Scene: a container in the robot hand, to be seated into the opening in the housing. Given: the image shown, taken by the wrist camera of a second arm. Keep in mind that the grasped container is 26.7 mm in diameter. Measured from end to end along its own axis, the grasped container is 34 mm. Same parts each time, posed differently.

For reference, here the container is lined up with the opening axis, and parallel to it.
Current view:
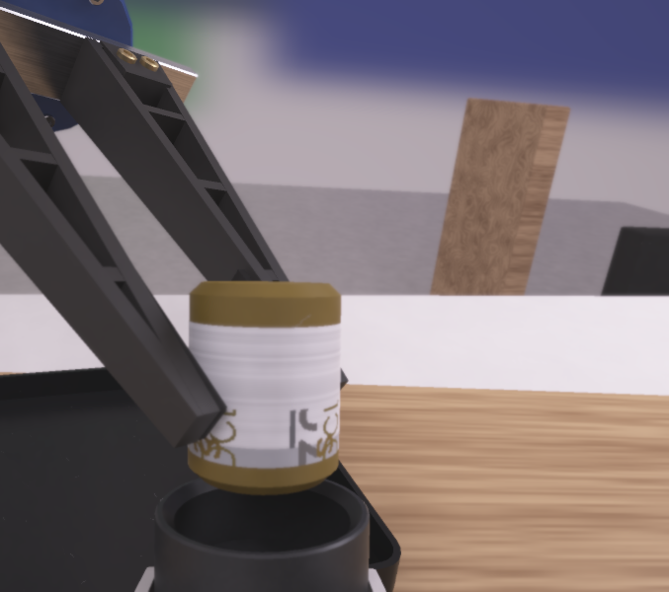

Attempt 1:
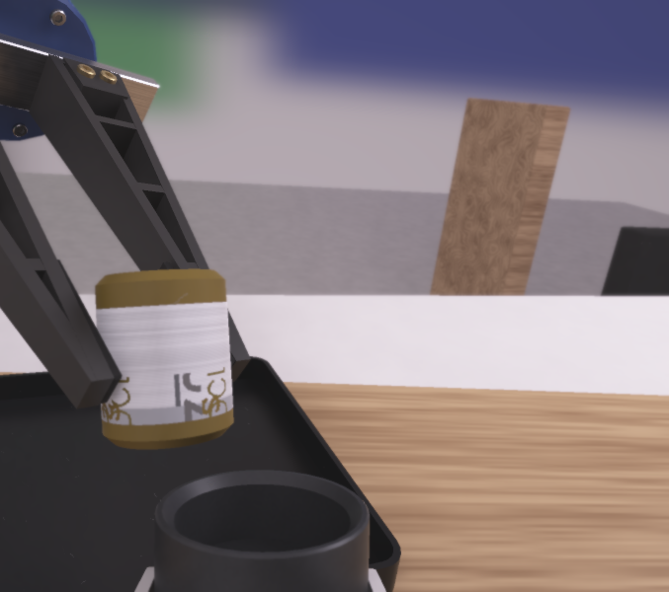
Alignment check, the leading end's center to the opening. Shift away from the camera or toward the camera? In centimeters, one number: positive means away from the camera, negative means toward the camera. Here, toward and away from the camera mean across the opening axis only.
-1.87
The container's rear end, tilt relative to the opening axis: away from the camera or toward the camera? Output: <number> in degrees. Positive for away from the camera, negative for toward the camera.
3.5
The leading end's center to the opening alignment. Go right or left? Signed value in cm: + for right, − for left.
1.78
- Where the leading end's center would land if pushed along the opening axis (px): (169, 471)
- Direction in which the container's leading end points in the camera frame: [0.06, 1.00, -0.02]

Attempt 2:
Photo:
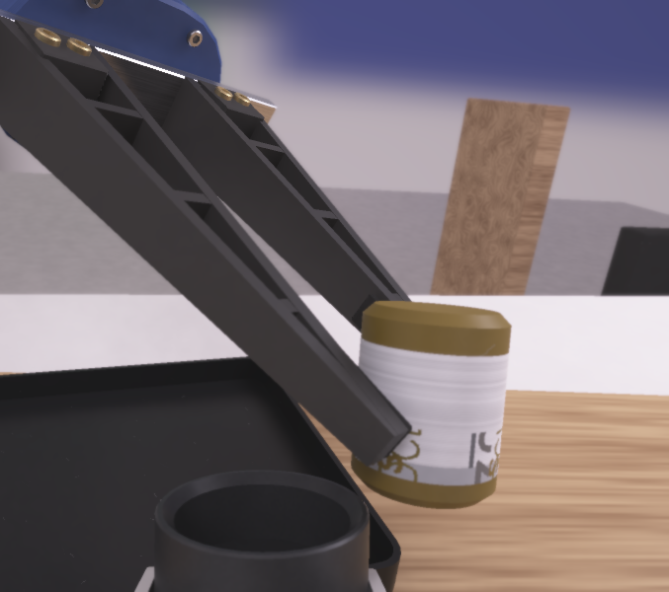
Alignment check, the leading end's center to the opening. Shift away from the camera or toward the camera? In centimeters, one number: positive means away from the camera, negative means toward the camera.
-1.06
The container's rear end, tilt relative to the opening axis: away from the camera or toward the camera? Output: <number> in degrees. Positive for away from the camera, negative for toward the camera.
-1.6
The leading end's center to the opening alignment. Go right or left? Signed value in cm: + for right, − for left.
-2.88
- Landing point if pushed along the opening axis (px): (420, 493)
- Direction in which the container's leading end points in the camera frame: [-0.07, 1.00, 0.07]

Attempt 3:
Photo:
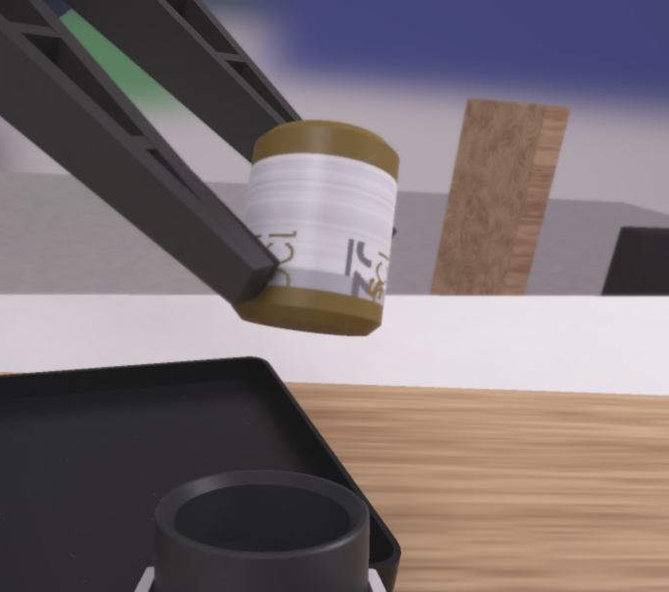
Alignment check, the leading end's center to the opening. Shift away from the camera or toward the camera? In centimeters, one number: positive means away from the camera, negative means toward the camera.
-0.03
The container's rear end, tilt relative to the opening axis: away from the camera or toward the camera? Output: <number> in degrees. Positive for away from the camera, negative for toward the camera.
9.8
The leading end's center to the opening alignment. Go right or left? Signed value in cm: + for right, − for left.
-0.69
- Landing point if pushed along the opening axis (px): (301, 505)
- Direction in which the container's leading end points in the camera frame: [-0.13, 0.98, -0.13]

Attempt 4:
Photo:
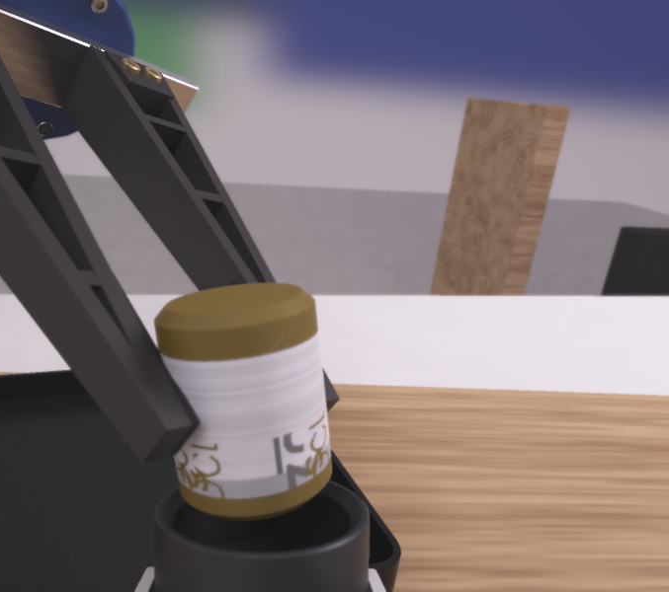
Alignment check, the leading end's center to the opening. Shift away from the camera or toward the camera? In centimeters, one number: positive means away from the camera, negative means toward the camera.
0.18
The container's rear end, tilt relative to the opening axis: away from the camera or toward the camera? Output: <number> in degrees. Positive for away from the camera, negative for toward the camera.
-8.7
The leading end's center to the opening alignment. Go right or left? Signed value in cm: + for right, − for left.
0.10
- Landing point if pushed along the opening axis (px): (256, 509)
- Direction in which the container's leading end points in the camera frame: [0.11, 0.98, 0.19]

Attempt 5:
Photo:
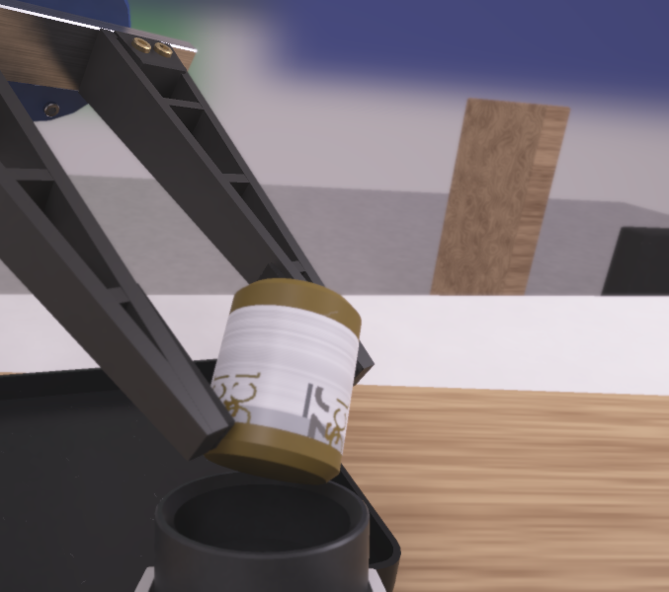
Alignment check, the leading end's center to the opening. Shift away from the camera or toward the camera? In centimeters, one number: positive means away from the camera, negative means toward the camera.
-0.23
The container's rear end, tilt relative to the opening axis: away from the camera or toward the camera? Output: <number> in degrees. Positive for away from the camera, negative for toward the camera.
26.9
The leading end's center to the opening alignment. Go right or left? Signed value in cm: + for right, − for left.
-0.04
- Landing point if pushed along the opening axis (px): (264, 500)
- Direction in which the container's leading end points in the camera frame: [-0.20, 0.89, -0.41]
